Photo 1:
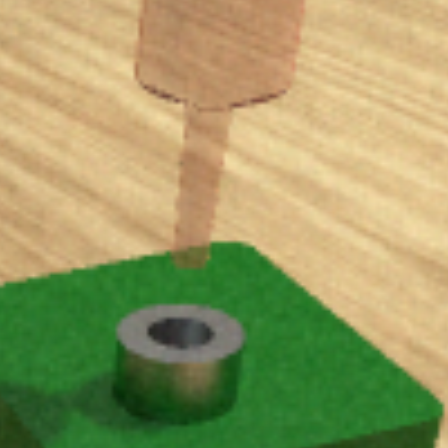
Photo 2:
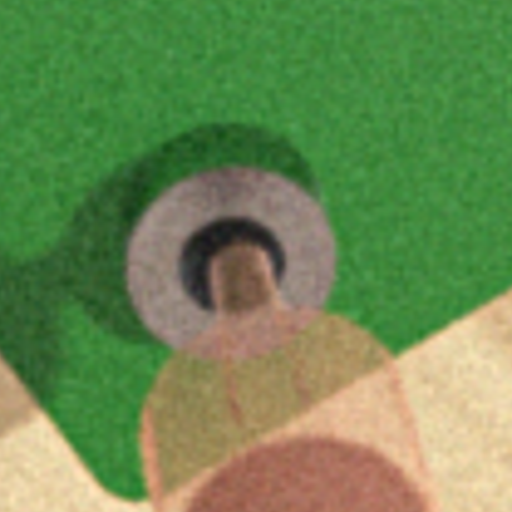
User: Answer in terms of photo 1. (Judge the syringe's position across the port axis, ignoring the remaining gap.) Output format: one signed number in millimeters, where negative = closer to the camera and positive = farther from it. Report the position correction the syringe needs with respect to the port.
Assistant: -3.4
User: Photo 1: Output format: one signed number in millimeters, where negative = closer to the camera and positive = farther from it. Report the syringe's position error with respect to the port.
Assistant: 3.4
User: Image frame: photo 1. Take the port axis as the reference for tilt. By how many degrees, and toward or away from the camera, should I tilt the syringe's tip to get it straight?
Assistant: 2 degrees, toward the camera.
